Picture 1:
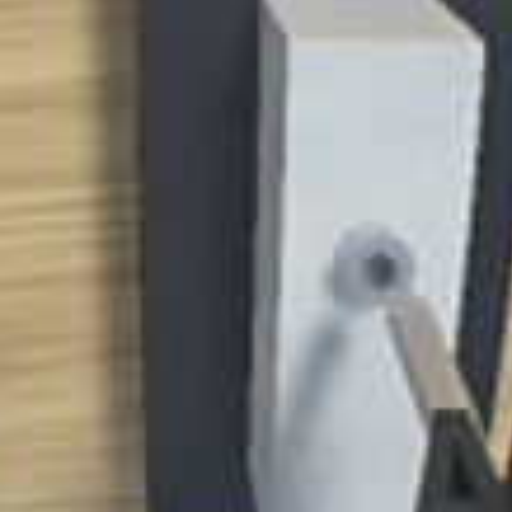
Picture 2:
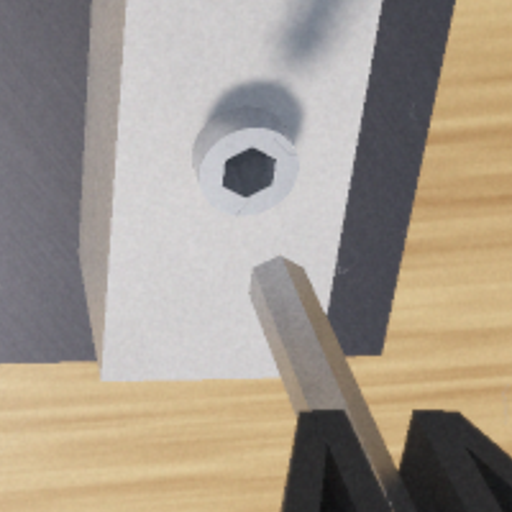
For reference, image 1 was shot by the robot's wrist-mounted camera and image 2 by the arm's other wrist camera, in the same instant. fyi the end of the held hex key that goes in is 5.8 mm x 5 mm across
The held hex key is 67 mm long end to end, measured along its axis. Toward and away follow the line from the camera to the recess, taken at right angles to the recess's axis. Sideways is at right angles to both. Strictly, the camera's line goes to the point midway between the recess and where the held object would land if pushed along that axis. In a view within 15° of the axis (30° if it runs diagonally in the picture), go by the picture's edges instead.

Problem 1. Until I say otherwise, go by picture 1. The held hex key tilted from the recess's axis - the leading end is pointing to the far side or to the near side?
near side
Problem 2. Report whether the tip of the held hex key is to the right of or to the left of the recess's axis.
right
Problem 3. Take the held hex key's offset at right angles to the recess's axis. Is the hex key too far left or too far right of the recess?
right
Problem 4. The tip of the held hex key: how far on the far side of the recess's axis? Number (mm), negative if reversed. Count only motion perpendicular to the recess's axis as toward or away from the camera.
-2
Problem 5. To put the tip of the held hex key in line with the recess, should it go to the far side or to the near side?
far side
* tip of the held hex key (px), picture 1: [406, 309]
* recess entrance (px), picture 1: [378, 272]
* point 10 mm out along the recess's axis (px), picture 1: [393, 306]
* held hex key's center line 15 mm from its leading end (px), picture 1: [434, 380]
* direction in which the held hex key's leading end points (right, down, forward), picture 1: [-0.01, -0.59, 0.81]
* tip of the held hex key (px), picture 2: [275, 279]
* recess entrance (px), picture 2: [248, 172]
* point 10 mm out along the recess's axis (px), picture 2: [267, 221]
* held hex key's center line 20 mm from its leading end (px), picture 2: [322, 390]
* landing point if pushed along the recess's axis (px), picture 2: [245, 196]
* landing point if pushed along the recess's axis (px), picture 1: [380, 253]
